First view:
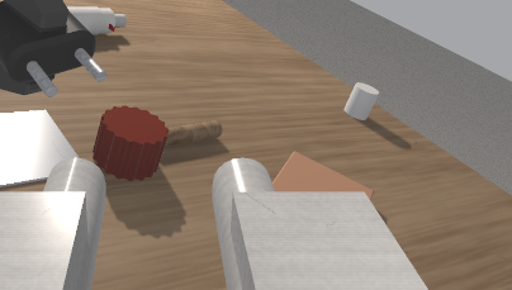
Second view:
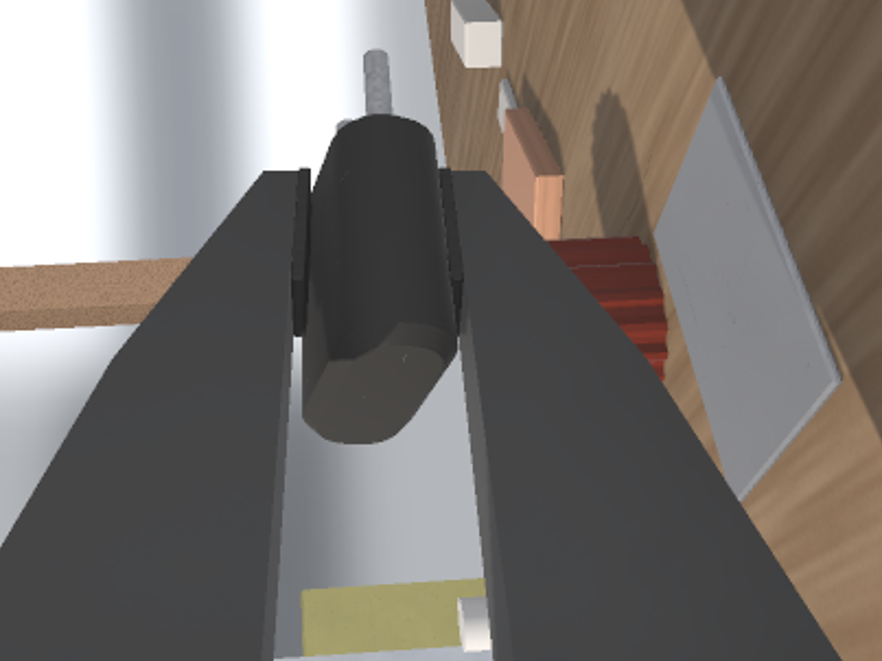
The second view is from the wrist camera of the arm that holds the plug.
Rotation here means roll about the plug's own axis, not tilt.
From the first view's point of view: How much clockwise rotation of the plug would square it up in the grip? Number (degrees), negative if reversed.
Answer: 15.1
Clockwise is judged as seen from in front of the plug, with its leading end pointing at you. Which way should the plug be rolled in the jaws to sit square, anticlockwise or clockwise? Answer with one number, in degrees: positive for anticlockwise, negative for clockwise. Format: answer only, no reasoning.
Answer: -15.1
